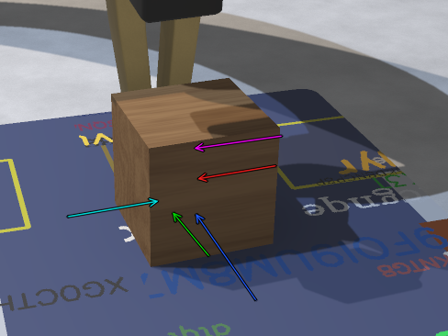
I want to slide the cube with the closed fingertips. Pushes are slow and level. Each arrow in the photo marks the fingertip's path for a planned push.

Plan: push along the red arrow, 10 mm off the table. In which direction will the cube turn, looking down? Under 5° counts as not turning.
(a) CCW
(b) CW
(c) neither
a
